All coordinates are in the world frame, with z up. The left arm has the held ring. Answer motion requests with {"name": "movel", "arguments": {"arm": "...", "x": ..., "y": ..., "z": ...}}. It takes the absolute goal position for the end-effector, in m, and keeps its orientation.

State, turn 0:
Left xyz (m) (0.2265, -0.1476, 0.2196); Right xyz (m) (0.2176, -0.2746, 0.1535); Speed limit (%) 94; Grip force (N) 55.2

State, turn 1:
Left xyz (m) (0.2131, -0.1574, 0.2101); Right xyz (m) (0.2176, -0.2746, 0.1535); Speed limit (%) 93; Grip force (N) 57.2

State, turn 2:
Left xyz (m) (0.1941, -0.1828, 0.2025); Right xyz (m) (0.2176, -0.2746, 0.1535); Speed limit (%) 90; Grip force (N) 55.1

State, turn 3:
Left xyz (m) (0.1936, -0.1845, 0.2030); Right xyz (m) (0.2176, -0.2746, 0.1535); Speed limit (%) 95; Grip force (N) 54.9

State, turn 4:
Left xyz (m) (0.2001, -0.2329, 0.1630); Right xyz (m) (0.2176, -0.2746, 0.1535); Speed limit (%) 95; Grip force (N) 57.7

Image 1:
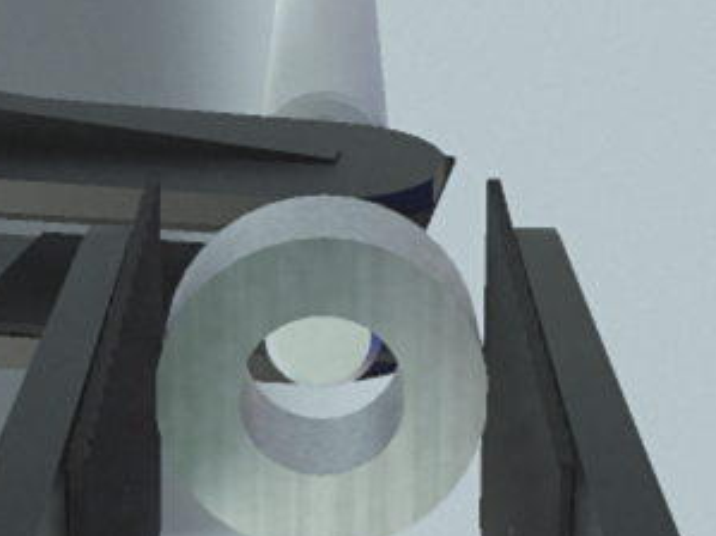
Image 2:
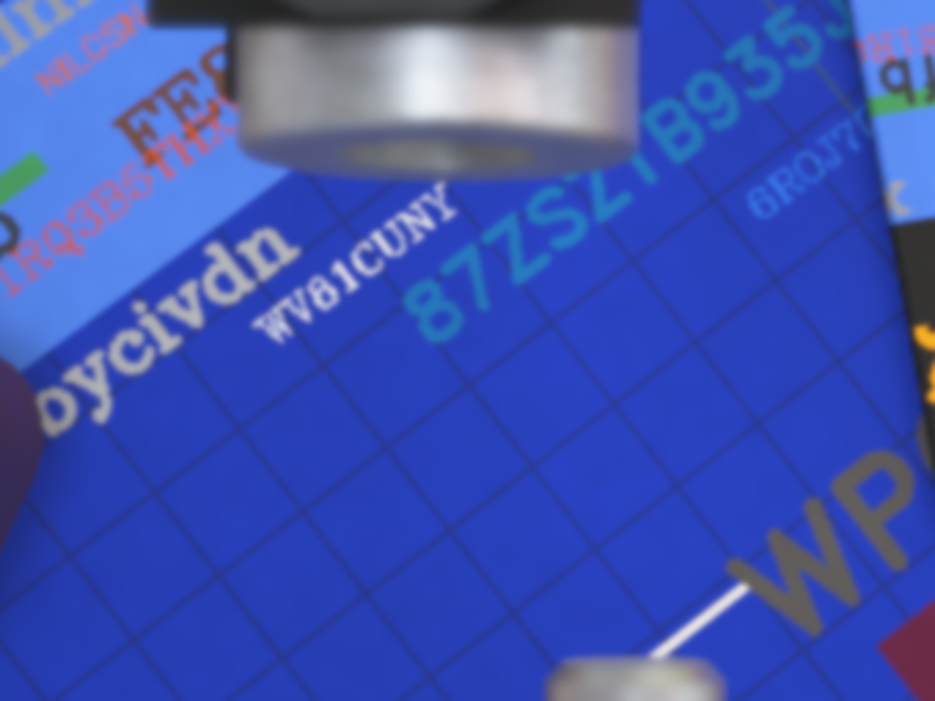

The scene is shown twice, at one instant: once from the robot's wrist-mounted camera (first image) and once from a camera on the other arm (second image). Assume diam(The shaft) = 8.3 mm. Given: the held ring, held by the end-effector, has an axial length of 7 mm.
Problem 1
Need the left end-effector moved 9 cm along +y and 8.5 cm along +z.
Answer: {"name": "movel", "arguments": {"arm": "left", "x": 0.2001, "y": -0.1429, "z": 0.2480}}

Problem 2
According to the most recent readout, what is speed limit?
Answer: 95%
